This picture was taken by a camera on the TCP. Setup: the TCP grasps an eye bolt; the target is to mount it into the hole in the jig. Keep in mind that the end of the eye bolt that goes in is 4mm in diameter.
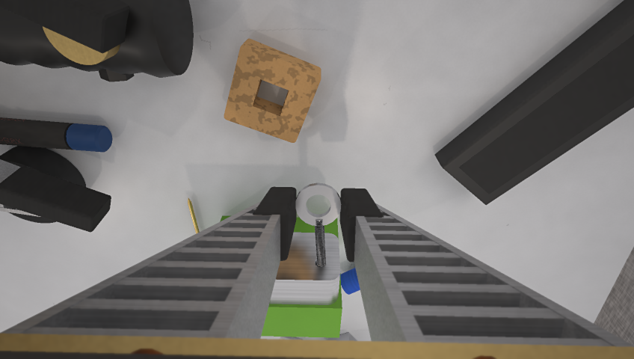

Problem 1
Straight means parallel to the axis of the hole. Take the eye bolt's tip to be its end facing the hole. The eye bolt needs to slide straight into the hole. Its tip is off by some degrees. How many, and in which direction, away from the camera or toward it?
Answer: 13.1 degrees, toward the camera.
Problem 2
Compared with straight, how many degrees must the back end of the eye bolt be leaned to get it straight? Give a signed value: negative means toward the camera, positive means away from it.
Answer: -13.1°
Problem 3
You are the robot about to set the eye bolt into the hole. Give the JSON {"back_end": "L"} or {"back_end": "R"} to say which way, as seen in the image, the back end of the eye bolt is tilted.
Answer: {"back_end": "L"}
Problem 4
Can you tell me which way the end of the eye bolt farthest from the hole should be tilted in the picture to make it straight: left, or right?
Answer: Right
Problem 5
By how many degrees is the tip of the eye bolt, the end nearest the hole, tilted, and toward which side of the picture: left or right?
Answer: 4.0° to the right
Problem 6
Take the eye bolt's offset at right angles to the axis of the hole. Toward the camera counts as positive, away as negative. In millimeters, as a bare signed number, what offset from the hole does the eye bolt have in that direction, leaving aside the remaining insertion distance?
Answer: 1.2
